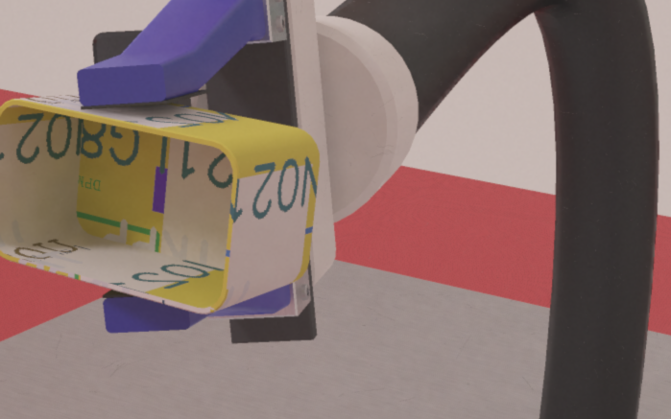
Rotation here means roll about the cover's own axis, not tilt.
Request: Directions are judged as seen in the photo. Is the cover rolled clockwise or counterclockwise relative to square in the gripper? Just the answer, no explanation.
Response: Clockwise
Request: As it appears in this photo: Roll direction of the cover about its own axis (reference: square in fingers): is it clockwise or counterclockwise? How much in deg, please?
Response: 11° clockwise
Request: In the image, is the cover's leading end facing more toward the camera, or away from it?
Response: Toward
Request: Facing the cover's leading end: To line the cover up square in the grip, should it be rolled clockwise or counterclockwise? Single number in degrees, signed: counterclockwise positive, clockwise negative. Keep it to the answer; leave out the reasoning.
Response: 11
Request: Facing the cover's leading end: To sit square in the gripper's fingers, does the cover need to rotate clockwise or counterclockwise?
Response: Counterclockwise
